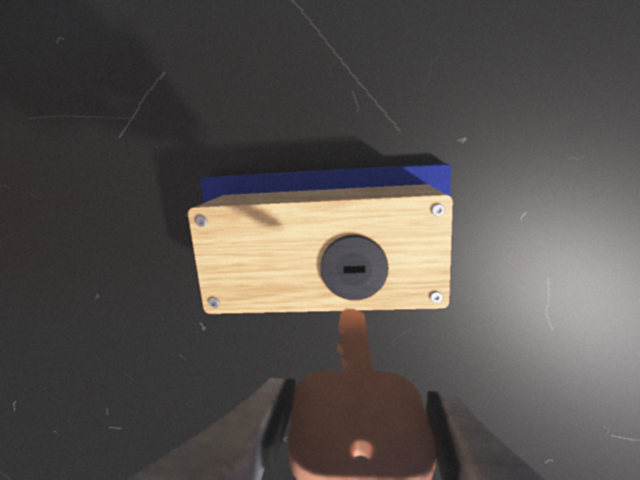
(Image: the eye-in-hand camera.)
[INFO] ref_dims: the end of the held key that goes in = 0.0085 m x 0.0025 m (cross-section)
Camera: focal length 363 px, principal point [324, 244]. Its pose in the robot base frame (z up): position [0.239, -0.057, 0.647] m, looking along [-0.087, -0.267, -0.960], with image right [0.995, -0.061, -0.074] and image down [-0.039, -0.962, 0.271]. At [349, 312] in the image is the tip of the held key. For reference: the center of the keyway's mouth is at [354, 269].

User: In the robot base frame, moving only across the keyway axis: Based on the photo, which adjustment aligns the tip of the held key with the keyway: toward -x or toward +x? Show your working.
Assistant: Move to the right ≈ 1.7 mm, along [1.00, -0.04, 0.00]
Move away from the viewer ≈ -0.5 mm, along [-0.04, -1.00, 0.00]
x: 1.7 × 1.0 + -0.5 × -0.04 = 1.7 mm
Answer: +x
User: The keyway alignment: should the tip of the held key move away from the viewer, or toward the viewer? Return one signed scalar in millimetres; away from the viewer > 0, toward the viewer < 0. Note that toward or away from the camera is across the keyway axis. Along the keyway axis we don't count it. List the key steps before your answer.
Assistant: Leading end at [349, 312], keyway at [354, 269]
Gap along the axis ≈ 38.1 mm
Pushed straight in, it lands at [350, 270]
Its miss has a component of 1.1 px away from the viewer
Scale that way ≈ 2.28 px/mm
Offset = 1.1 / 2.28 = 0.5 mm
Answer: -0.5
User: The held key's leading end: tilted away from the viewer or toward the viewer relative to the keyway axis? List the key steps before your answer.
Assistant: If it were straight, the held key would be seen about 26° from end-on
It's seen about 30° from end-on
Its tail end leans 30 - 26 = 4° away from the viewer, so its leading end points toward the viewer
Answer: Toward
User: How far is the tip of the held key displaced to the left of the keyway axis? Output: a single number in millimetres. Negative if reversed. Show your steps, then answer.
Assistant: Leading end at [349, 312], keyway at [354, 269]
Gap along the axis ≈ 38.1 mm
Pushed straight in, it lands at [350, 270]
Its miss has a component of 4.1 px to the left
Scale that way ≈ 2.42 px/mm
Offset = 4.1 / 2.42 = 1.7 mm
Answer: 1.7
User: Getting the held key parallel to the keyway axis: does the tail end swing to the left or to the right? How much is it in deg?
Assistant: Left, 3°
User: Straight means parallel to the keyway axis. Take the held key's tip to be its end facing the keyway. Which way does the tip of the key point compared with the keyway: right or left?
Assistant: Left
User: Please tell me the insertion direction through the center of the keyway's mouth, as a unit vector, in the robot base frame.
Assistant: [0.00, 0.00, -1.00]
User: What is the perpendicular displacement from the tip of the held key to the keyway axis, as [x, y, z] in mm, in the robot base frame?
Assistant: [1.7, 0.4, 0.0]
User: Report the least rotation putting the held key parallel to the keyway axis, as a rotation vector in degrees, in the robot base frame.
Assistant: [-4, -3, 0]
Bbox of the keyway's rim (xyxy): [342, 265, 365, 273]
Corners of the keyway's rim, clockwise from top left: [342, 266], [365, 265], [365, 272], [343, 273]
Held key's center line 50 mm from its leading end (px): [360, 449]
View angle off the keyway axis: 20°
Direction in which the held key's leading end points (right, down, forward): [0.02, -0.33, 0.94]
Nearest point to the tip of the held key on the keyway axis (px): [354, 310]
